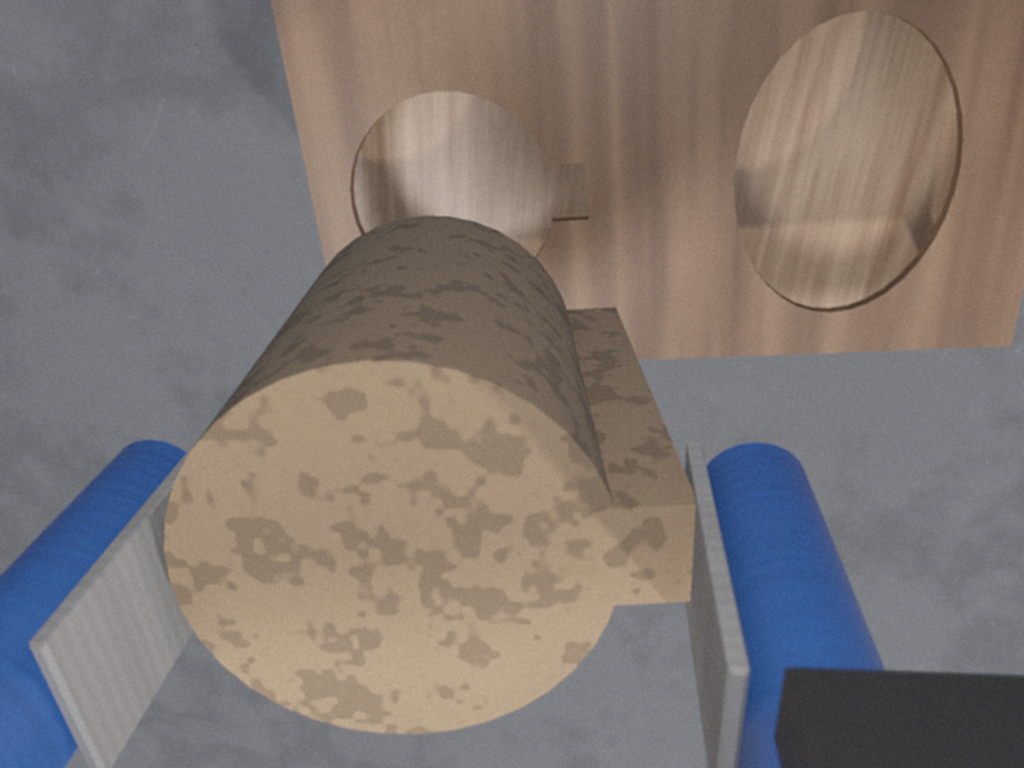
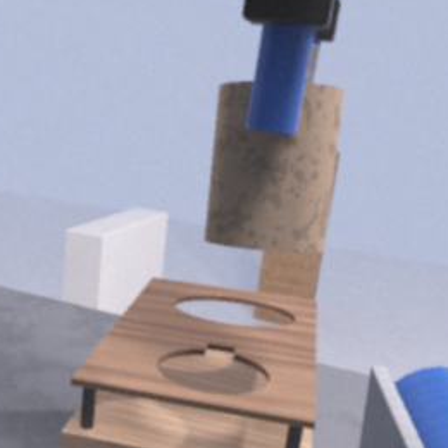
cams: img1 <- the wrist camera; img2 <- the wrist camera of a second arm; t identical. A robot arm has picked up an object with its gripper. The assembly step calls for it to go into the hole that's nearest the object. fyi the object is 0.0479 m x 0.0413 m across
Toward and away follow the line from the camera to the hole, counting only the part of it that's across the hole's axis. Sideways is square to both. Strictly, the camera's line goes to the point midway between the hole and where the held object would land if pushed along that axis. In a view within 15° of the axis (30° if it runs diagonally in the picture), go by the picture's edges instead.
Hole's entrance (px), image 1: (451,200)
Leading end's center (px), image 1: (438,349)
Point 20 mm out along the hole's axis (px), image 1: (431,227)
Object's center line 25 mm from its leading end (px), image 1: (423,425)
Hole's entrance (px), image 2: (212,370)
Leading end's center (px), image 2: (263,244)
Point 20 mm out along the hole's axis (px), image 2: (219,319)
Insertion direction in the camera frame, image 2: [-0.06, 0.94, 0.32]
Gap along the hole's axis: 48.4 mm
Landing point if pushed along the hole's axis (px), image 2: (245,370)
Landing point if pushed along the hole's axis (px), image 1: (482,253)
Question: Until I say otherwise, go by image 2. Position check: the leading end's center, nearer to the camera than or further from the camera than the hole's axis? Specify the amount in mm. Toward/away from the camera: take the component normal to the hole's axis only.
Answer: Further, 4.6 mm
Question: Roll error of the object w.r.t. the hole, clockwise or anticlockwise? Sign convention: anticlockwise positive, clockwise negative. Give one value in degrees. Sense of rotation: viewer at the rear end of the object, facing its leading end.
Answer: -2
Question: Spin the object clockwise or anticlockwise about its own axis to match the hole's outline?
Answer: Anticlockwise
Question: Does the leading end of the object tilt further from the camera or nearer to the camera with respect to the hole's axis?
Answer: Nearer
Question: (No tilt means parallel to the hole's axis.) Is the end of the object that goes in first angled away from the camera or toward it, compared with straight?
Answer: toward
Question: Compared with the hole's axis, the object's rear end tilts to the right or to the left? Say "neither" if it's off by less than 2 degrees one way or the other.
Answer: neither
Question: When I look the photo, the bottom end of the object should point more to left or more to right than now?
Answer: left
